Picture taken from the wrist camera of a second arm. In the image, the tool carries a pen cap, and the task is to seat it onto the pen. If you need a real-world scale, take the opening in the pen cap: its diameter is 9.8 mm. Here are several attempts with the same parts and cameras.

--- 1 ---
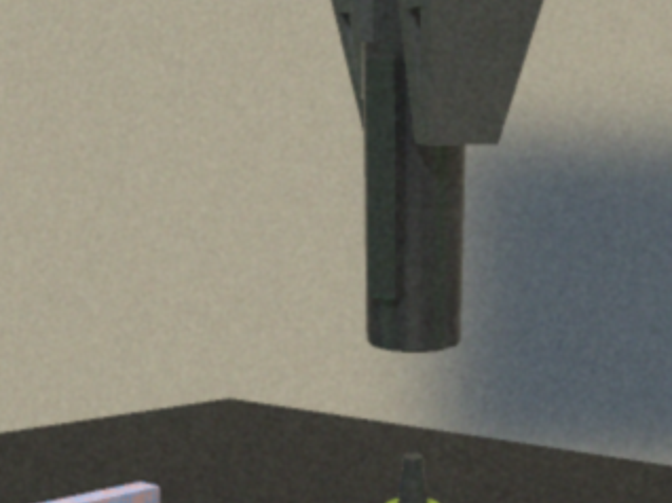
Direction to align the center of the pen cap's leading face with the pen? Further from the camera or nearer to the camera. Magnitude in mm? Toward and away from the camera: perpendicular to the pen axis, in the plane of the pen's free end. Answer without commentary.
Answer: 0 mm
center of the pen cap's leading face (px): (413, 341)
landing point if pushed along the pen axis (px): (413, 456)

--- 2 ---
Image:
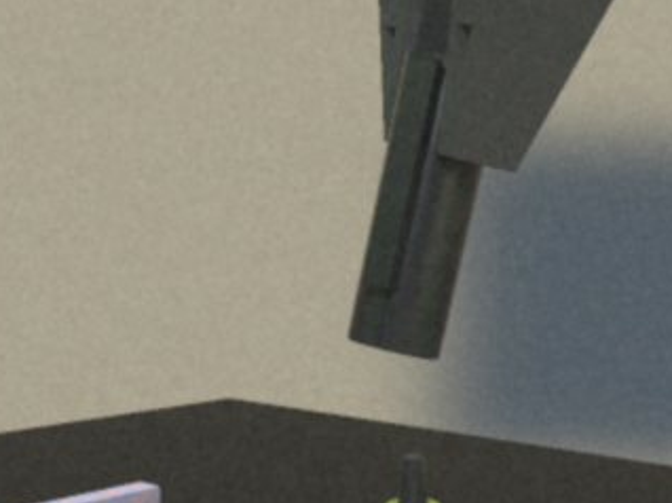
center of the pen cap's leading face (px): (392, 349)
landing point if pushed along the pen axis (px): (393, 456)

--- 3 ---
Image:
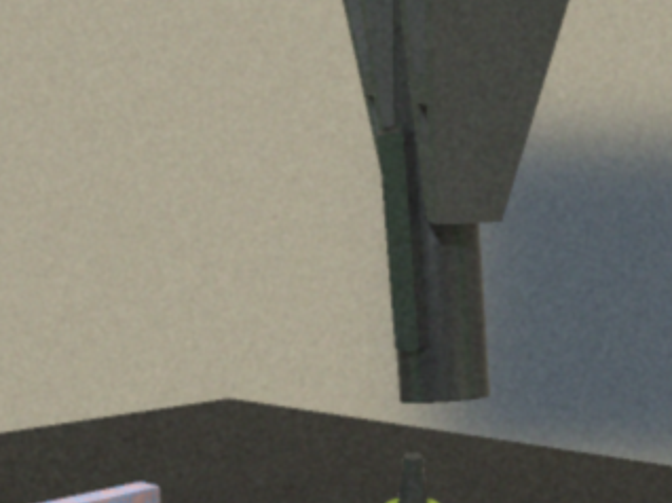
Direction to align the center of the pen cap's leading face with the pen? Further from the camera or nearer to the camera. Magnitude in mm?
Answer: nearer, 3 mm
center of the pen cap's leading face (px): (445, 400)
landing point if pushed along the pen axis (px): (444, 448)

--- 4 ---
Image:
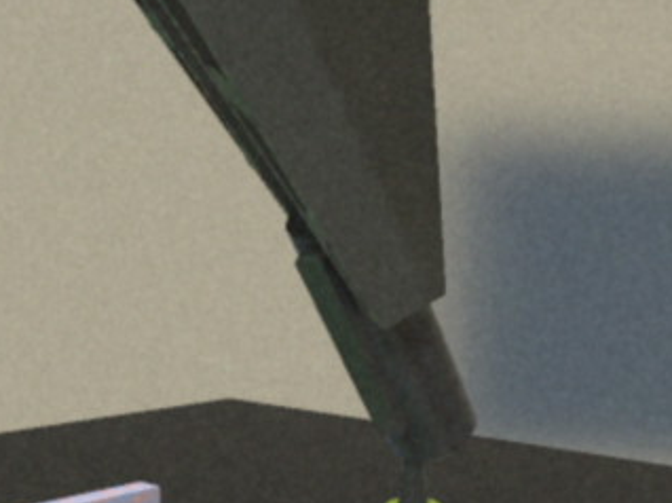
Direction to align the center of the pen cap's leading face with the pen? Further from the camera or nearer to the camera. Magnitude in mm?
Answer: nearer, 1 mm
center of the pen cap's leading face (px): (434, 432)
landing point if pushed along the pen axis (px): (434, 453)

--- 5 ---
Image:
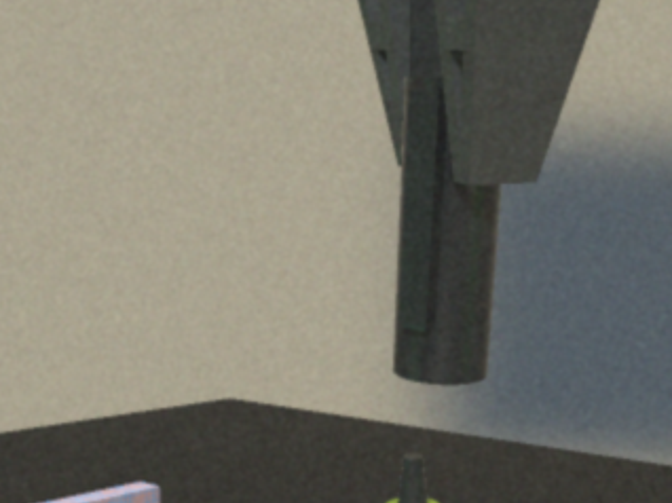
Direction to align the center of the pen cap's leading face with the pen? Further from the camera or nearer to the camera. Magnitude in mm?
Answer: further, 2 mm
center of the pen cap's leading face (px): (439, 374)
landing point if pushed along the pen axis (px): (438, 460)

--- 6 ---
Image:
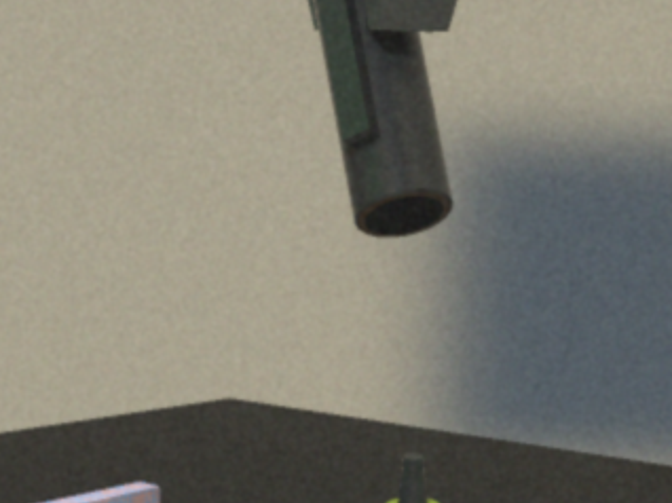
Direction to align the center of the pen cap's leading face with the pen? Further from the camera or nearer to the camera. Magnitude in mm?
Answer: further, 1 mm
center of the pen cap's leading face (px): (404, 216)
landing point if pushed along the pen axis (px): (403, 459)

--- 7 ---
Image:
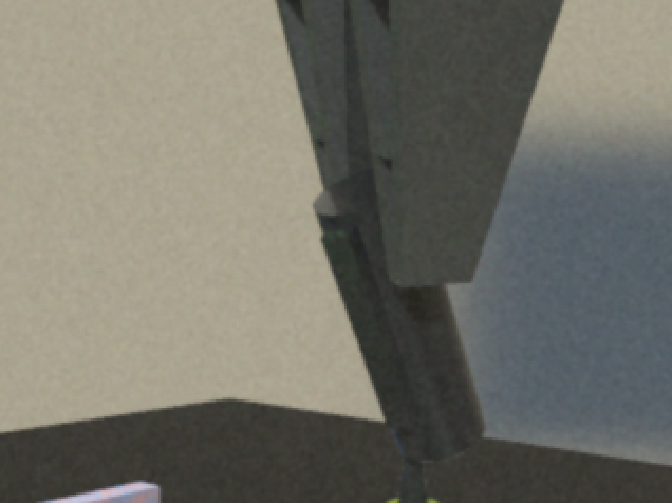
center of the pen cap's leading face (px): (442, 436)
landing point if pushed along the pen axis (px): (441, 456)
